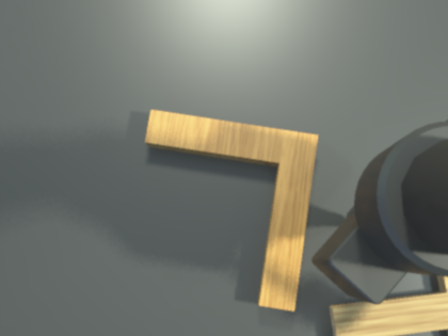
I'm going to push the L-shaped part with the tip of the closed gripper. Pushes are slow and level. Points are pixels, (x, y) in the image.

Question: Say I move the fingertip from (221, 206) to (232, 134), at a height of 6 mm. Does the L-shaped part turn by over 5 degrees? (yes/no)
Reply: yes
